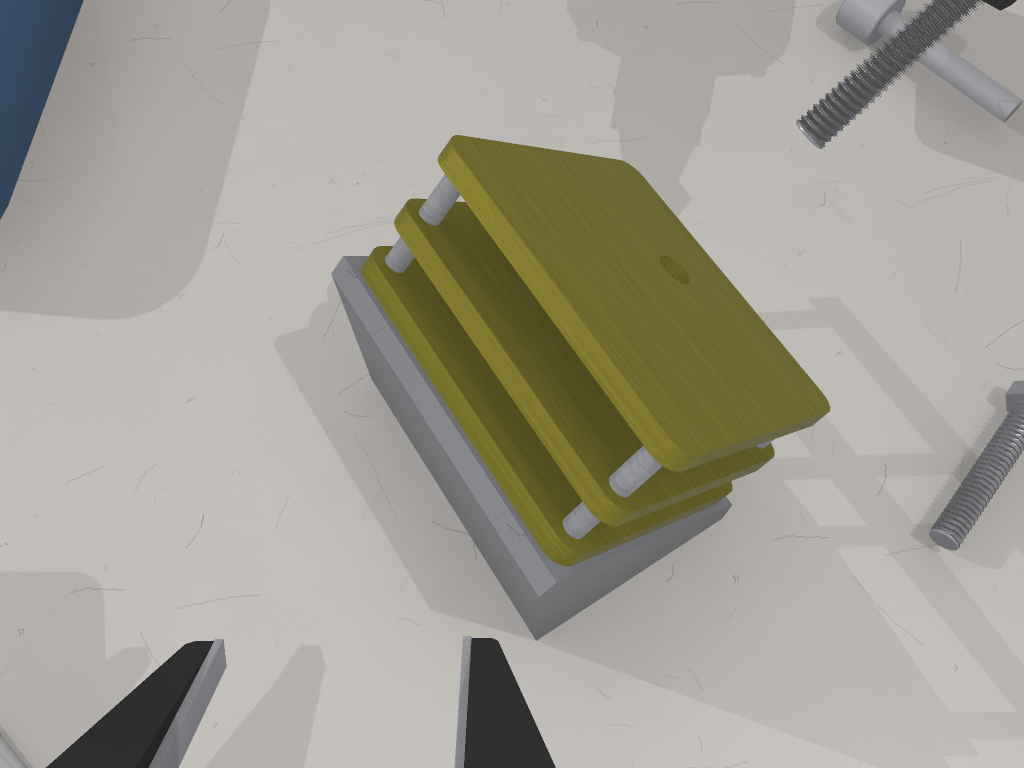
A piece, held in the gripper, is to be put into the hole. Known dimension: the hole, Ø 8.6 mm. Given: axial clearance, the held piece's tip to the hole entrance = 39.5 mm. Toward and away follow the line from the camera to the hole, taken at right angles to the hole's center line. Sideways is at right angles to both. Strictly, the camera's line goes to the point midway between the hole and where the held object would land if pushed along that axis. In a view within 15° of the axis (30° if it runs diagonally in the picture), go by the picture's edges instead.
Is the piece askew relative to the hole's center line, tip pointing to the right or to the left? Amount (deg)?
Left, 4°
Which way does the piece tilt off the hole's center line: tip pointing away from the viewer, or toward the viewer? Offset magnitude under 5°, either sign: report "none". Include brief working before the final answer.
If it were straight, the piece would be seen about 79° from end-on
It's seen about 82° from end-on
Its rear end leans 82 - 79 = 3° away from the viewer, so its tip points toward the viewer
So: none
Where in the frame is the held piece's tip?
(808, 135)
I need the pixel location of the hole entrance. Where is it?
(674, 269)
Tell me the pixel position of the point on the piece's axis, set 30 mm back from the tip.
(937, 18)
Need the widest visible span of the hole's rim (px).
39 px
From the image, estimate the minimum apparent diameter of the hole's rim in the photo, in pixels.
14 px
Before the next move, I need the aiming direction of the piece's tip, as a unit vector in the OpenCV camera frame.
[-0.64, 0.59, 0.50]
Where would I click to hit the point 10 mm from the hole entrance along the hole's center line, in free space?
(705, 237)
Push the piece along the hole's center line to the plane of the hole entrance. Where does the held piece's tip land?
(678, 271)
